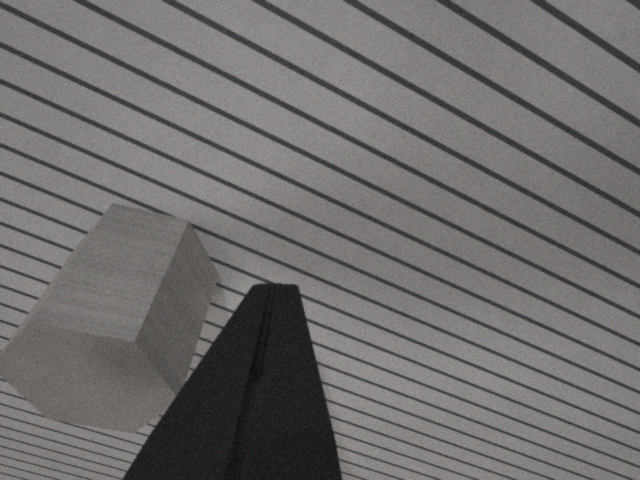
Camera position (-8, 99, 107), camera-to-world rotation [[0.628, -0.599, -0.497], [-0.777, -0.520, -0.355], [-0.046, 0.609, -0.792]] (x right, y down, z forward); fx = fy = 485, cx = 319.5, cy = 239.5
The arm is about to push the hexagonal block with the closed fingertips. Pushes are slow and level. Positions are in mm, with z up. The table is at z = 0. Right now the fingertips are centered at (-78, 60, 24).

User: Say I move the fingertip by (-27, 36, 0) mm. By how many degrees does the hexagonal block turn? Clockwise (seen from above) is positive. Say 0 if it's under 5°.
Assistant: -49
